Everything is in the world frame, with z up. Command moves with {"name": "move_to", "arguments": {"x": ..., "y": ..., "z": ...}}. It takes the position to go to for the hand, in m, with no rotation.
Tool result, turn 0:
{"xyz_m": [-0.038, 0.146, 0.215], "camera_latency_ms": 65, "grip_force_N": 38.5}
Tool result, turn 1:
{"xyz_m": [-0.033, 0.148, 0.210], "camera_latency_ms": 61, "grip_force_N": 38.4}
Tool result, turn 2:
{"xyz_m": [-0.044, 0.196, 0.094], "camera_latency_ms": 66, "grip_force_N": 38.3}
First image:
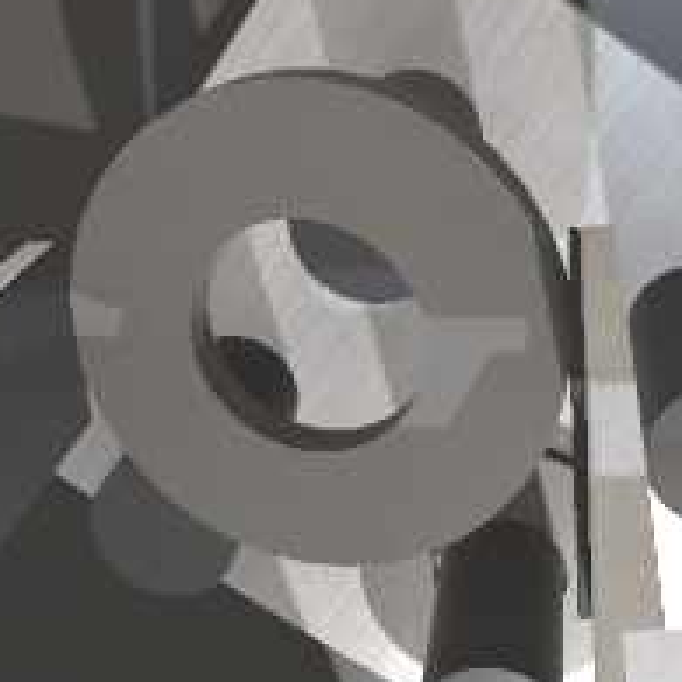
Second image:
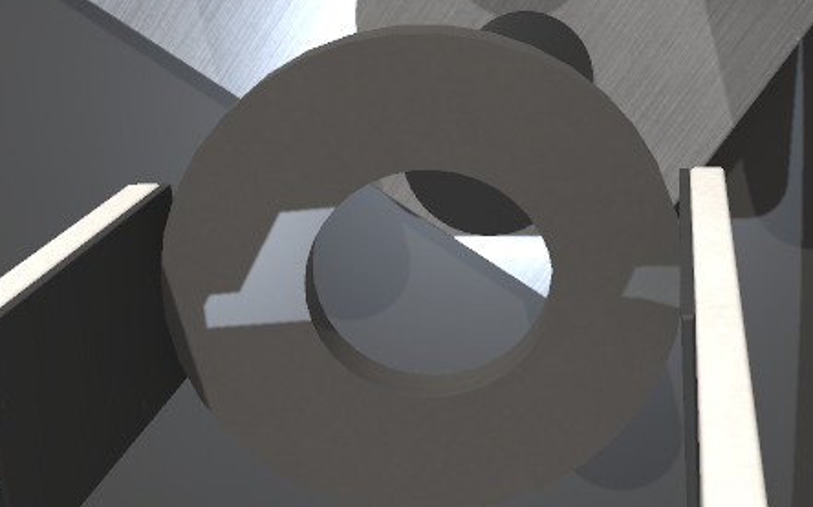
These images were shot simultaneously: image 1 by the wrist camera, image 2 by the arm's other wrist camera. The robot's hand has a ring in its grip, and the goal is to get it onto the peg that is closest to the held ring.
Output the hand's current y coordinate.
0.196 m
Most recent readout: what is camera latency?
66 ms
